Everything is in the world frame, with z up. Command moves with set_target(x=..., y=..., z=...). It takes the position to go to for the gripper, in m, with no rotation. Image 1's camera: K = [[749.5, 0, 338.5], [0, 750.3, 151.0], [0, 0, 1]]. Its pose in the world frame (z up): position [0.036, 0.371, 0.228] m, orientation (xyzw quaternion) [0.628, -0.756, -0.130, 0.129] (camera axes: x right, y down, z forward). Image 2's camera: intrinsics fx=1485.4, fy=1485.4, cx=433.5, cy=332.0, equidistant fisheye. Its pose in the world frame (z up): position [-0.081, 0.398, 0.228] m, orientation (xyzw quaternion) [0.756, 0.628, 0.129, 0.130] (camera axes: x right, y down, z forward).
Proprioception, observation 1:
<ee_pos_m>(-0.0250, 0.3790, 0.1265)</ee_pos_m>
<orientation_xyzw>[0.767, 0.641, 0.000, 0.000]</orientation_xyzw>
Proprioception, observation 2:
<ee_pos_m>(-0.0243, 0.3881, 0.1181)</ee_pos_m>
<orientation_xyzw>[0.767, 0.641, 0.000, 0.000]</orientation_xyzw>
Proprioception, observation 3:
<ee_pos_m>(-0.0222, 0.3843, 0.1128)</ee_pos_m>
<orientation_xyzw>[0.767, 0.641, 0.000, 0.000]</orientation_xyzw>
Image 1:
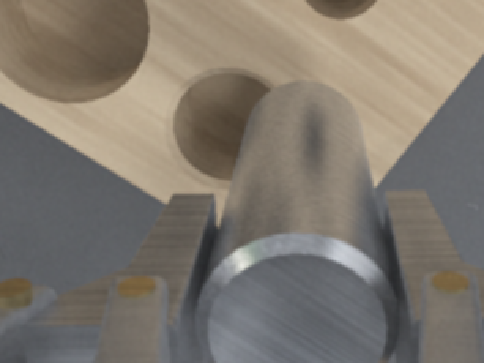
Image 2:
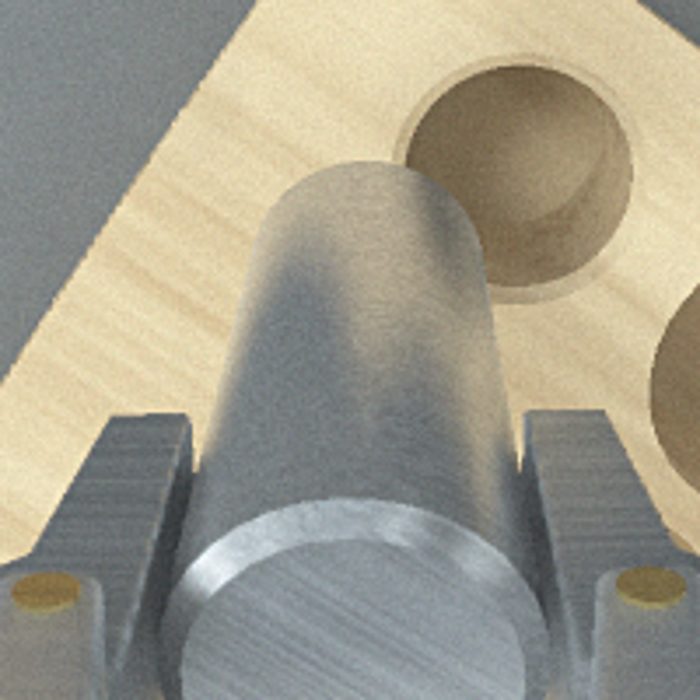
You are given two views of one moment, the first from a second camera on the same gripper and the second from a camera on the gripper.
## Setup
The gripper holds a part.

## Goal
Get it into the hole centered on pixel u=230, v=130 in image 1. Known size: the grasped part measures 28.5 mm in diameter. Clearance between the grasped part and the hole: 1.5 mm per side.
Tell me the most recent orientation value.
[0.767, 0.641, 0.000, 0.000]
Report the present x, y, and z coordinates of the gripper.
(-0.0222, 0.3843, 0.1128)
